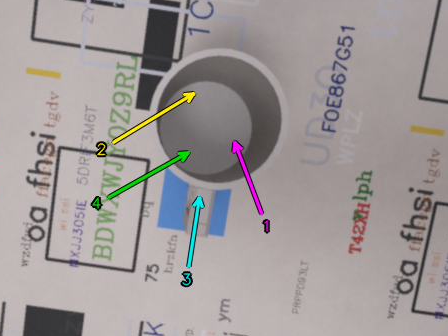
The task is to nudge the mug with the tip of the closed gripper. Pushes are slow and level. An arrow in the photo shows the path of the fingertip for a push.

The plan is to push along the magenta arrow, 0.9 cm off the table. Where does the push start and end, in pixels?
From (261, 213) to (234, 142)

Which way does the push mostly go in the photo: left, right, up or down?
up

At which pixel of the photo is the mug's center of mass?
(208, 136)

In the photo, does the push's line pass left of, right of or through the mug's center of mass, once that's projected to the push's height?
Right of it

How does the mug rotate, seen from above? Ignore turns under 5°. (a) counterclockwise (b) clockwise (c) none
a
